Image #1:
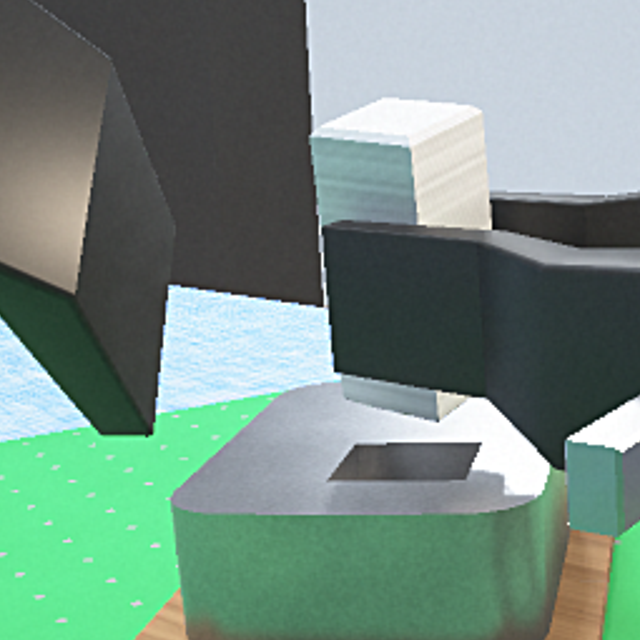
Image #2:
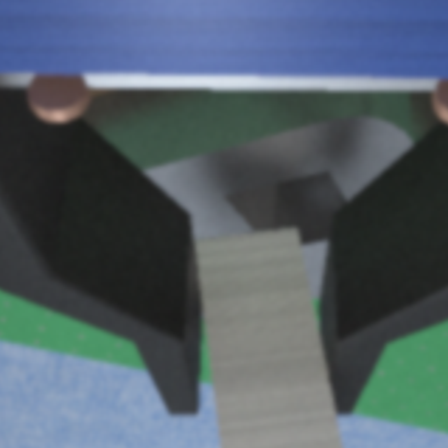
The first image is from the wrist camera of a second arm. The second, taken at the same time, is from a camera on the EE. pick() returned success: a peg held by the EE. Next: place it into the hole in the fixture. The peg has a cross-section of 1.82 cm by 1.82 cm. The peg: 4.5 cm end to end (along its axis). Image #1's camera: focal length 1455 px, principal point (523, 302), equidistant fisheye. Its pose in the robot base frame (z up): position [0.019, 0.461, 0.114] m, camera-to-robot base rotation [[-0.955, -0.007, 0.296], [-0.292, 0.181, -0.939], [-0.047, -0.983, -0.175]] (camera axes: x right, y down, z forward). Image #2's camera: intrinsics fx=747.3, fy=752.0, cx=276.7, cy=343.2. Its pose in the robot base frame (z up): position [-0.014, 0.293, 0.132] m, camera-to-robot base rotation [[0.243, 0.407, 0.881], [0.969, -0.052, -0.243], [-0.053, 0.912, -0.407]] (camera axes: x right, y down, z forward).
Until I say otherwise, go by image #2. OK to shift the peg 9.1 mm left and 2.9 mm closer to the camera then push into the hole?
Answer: No. That move goes the wrong way. Tilt the peg's back end 12° left and 6° farther from the camera, pivoting on its tip. Roll it 27° counterclockwise, as seen from its back end. Move the peg 9.1 mm right and 2.9 mm closer to the camera. Then push it straight in.
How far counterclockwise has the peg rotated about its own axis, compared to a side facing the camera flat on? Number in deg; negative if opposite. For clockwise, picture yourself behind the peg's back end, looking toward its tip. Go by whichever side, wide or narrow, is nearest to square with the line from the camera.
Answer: -4
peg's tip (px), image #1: (425, 391)
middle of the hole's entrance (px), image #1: (407, 461)
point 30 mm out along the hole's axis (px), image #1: (394, 267)
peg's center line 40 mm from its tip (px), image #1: (399, 148)
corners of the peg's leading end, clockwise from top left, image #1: (354, 402), (413, 362), (494, 379), (437, 422)
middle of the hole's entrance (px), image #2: (297, 214)
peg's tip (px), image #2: (246, 259)
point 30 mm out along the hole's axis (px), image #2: (290, 362)
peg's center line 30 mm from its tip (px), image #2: (270, 404)
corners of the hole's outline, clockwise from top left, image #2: (223, 196), (328, 170), (367, 232), (272, 251)
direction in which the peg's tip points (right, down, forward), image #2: [-0.15, -0.86, 0.49]
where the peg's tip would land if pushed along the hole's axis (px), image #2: (249, 220)
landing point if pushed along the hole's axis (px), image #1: (428, 444)
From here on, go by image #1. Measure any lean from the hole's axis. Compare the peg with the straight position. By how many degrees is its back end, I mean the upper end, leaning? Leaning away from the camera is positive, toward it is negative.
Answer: -13°
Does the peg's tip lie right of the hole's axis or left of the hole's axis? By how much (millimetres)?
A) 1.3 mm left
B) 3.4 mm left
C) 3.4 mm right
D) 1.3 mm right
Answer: C
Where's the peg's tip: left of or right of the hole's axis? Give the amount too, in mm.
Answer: right, 3.4 mm
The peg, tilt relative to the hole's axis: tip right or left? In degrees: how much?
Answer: right, 3°
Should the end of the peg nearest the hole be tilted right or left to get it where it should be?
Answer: left
